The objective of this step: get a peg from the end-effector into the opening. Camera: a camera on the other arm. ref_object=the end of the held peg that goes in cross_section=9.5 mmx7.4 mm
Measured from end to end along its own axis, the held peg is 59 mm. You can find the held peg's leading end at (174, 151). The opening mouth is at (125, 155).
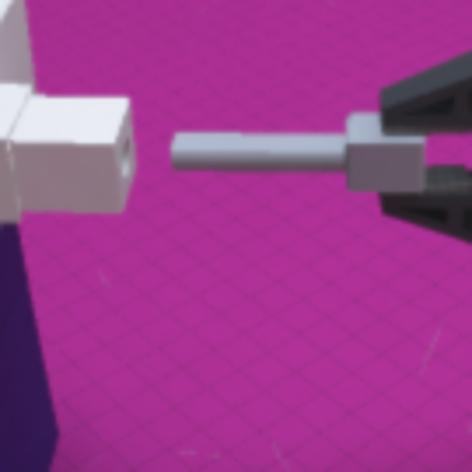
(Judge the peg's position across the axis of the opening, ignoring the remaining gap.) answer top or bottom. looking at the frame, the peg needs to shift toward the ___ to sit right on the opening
bottom
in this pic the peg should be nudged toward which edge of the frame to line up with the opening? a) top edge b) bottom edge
b
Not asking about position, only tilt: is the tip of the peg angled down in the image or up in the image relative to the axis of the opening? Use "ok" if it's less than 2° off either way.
ok
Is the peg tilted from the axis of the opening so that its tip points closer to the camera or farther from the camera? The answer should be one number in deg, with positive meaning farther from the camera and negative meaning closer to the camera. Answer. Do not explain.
1
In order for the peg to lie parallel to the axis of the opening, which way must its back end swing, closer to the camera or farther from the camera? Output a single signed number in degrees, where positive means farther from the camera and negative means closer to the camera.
1
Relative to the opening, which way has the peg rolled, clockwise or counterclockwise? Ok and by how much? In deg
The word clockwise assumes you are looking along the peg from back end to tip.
Can't tell exactly from this view: probably between 37° clockwise and 3° counterclockwise. A closer look or another angle would help.
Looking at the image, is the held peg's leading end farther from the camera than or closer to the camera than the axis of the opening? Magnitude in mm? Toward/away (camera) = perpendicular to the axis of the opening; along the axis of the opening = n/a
Unclear from this view: probably between 6.0 mm closer and 11.0 mm farther. A closer look or another angle would help.
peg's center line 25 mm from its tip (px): (280, 152)
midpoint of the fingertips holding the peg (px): (380, 152)
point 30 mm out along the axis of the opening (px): (254, 159)
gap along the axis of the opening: 10.6 mm
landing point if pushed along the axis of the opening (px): (130, 150)
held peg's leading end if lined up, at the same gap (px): (170, 157)
